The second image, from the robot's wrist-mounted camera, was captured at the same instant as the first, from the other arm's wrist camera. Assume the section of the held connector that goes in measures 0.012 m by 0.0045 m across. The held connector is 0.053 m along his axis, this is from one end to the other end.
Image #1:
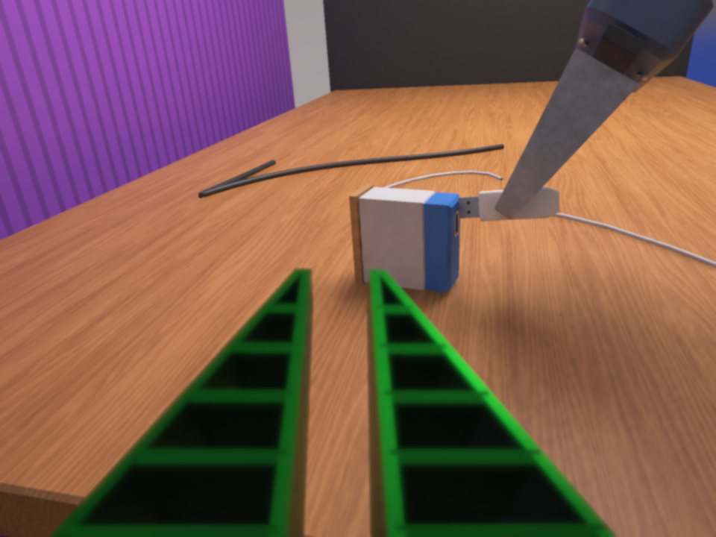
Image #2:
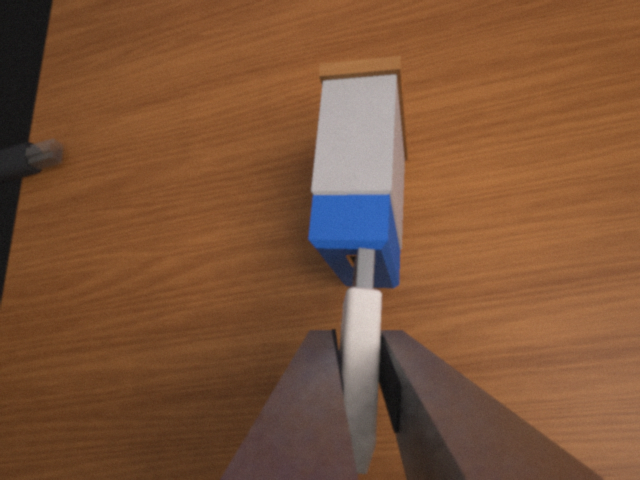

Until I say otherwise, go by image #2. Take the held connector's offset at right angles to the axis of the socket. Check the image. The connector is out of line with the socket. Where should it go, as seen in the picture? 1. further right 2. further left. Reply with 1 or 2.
2
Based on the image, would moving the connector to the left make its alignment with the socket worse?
No
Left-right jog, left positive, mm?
1 mm
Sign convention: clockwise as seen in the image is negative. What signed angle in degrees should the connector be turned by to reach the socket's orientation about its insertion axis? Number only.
14.5
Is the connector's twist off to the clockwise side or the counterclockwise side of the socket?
clockwise
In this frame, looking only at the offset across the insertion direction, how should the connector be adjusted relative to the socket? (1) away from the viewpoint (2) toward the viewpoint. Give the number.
1
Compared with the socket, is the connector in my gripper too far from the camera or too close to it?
It's too close to the camera.
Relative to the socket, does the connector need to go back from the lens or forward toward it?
Back from the lens, 9 mm.
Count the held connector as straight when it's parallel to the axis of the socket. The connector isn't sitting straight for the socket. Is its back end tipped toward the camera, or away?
Toward
